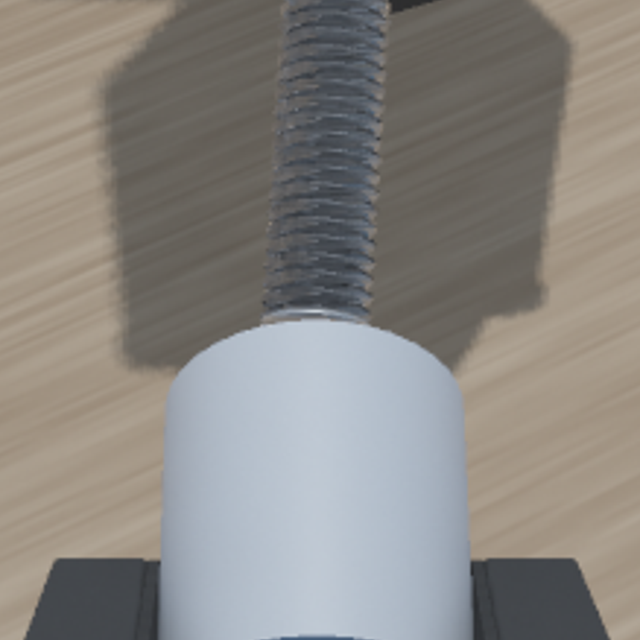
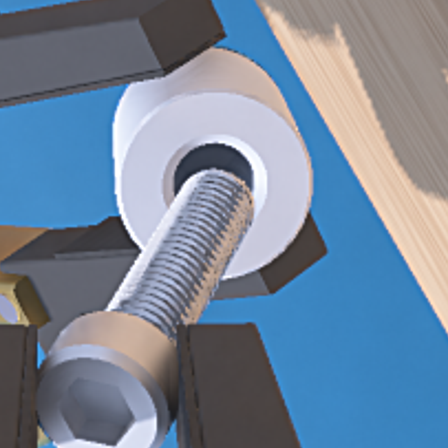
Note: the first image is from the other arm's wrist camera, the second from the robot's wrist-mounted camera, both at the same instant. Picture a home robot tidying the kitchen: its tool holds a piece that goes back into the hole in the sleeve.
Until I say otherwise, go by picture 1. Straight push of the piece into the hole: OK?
Not yet. Swing the piece's tail end 4° left and 22° to the far side, pivoting on its tip. Then slide it straight in.

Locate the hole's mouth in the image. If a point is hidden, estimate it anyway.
(314, 409)

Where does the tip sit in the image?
(315, 331)

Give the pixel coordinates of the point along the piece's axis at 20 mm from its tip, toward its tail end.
(332, 62)

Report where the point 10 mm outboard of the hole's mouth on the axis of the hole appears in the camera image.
(313, 295)

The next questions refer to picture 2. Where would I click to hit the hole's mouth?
(214, 185)

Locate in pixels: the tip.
(218, 202)

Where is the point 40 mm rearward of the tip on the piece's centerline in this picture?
(97, 410)

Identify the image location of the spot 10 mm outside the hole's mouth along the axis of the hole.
(220, 209)

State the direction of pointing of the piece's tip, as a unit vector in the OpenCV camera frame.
[0.30, -0.49, 0.82]

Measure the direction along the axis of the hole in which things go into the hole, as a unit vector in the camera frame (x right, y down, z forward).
[-0.02, -0.30, 0.95]

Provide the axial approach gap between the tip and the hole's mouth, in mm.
6.8 mm

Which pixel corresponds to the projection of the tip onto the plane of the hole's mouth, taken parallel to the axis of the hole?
(214, 186)

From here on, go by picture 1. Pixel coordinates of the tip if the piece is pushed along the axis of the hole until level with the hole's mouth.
(315, 409)

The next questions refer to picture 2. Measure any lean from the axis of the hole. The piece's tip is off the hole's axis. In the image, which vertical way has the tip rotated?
Up

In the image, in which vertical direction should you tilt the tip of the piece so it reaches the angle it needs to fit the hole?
Down
